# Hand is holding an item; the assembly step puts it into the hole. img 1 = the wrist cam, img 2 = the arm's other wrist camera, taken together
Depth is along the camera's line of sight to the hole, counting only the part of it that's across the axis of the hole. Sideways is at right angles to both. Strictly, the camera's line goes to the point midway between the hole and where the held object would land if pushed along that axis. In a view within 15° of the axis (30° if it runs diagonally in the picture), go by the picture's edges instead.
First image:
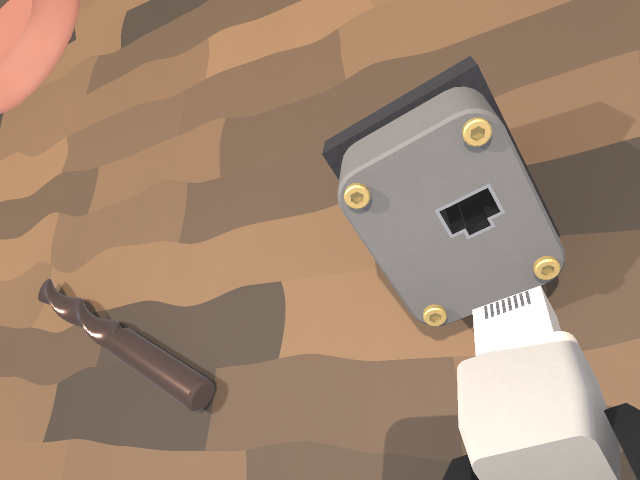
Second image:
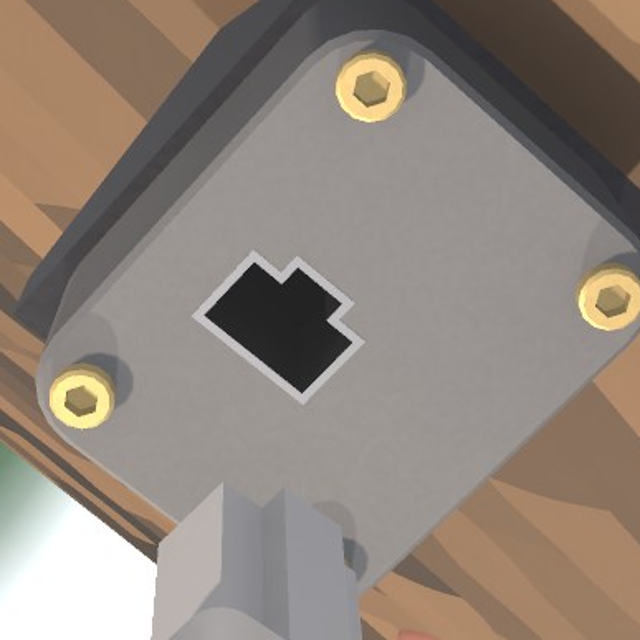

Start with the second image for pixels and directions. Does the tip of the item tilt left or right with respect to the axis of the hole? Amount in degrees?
Left, 2 degrees
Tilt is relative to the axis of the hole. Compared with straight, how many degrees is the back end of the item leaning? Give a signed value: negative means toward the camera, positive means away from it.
+7°
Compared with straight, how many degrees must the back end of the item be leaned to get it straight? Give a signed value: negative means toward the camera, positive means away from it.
-7°
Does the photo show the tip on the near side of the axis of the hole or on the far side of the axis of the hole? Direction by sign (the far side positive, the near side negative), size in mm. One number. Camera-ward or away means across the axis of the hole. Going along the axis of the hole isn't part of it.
-0.7
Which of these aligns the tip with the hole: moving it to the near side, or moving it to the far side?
Far side
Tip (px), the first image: (513, 312)
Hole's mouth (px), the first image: (469, 211)
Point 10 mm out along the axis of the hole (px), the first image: (477, 232)
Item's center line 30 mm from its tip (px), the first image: (541, 462)
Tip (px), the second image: (258, 555)
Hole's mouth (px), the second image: (278, 328)
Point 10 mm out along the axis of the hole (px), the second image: (277, 376)
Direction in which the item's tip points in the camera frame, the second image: [-0.03, -0.46, 0.89]
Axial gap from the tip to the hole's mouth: 39.1 mm
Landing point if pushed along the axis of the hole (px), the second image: (266, 321)
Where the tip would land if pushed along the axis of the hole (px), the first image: (474, 208)
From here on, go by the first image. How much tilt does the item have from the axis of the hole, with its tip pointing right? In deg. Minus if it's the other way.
6
